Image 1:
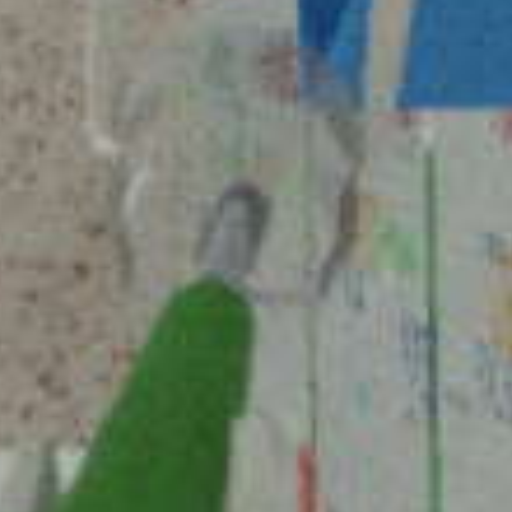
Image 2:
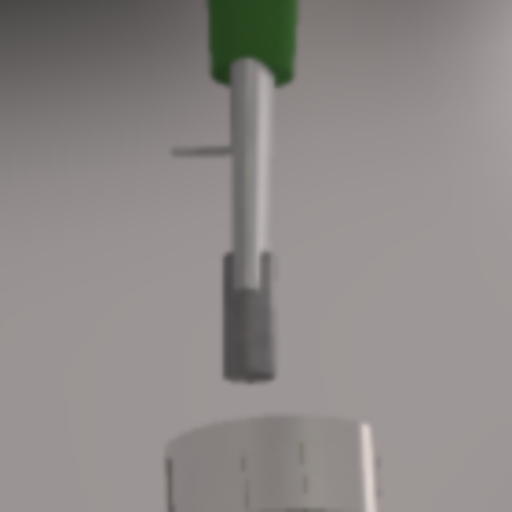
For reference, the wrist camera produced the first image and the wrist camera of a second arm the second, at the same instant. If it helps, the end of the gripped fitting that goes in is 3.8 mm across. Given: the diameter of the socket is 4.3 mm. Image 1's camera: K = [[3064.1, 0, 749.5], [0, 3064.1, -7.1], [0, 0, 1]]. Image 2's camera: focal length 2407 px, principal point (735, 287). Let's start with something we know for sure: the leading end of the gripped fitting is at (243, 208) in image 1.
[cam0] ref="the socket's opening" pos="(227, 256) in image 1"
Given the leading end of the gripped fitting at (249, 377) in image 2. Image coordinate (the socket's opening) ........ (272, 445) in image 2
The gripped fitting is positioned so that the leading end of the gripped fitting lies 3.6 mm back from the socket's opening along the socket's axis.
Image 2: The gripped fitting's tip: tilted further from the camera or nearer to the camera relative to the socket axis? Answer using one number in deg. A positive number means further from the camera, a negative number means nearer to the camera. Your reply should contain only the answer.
5

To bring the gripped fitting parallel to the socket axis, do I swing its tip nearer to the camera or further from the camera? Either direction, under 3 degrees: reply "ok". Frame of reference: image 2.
Nearer

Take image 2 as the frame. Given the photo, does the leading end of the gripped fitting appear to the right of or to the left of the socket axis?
Left

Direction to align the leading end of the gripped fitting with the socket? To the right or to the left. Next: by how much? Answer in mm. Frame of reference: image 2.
Right, 1 mm

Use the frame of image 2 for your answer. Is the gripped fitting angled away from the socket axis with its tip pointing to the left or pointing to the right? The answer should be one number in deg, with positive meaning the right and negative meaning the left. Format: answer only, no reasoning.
-3

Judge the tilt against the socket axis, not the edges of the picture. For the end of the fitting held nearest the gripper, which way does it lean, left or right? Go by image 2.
right

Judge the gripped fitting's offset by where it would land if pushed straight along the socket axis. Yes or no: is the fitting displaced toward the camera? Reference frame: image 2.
Yes

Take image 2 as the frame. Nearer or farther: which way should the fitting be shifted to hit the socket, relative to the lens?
Farther
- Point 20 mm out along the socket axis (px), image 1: (214, 384)
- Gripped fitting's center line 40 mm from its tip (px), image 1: (173, 437)
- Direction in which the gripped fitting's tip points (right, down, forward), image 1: [-0.06, -0.26, 0.96]
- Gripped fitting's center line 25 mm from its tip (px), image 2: (252, 46)
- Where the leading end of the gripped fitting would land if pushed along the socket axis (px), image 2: (251, 426)
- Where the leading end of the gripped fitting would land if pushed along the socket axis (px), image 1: (245, 187)

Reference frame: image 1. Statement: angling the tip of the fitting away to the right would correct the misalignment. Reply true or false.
false

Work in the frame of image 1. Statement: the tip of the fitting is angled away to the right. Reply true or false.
true
